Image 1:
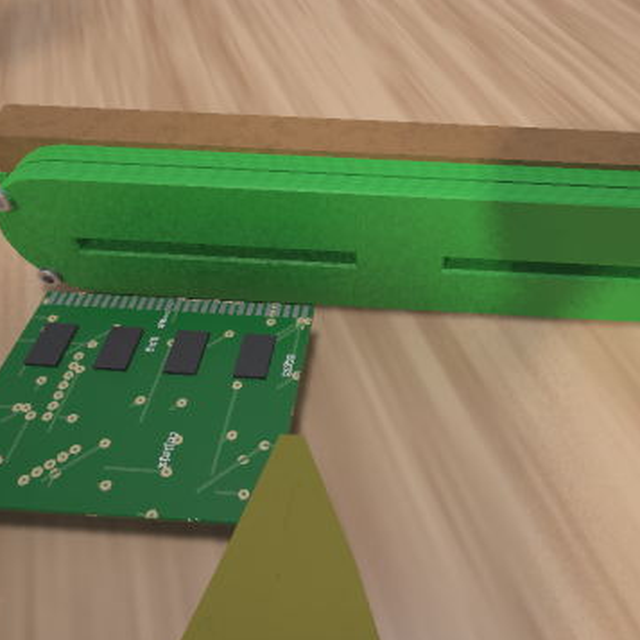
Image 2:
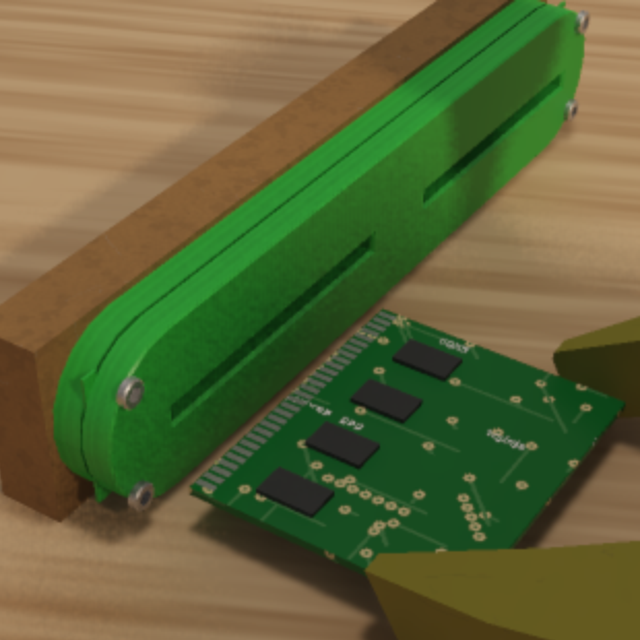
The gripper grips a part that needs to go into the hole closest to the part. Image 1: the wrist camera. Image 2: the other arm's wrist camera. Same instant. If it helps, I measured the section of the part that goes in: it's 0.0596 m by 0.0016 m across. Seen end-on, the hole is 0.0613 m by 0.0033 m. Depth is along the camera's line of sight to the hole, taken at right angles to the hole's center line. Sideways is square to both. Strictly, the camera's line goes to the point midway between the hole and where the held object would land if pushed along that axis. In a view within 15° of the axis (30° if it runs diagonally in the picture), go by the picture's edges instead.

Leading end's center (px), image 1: [181, 300]
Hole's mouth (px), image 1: [214, 252]
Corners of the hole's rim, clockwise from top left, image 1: [73, 239], [353, 254], [354, 265], [80, 251]
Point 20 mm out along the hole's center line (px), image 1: [188, 321]
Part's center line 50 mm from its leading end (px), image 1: [93, 515]
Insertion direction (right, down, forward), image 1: [0.06, -0.80, 0.60]
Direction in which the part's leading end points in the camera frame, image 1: [0.06, -0.80, 0.60]
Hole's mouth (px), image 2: [281, 322]
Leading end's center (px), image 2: [292, 394]
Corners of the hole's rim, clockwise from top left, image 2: [173, 407], [373, 236], [372, 251], [174, 422]
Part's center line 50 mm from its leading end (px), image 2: [548, 502]
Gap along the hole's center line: 7 mm
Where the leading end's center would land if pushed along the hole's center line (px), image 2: [257, 379]
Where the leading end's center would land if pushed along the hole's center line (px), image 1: [190, 277]
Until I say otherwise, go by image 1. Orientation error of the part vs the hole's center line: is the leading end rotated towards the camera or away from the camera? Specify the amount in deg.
0.0 deg
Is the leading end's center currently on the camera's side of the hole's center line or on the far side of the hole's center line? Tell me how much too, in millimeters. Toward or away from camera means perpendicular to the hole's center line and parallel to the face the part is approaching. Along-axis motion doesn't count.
Far side, 10 mm
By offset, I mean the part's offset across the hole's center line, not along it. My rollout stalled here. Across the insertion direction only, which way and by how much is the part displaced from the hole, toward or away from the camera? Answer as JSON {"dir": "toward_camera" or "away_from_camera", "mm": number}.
{"dir": "away_from_camera", "mm": 10}
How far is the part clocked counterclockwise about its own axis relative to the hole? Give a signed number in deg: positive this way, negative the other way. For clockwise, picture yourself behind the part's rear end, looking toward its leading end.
0.0
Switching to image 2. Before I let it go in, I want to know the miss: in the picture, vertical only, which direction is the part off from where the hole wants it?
Down
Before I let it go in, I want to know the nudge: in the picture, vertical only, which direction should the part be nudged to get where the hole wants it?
Up
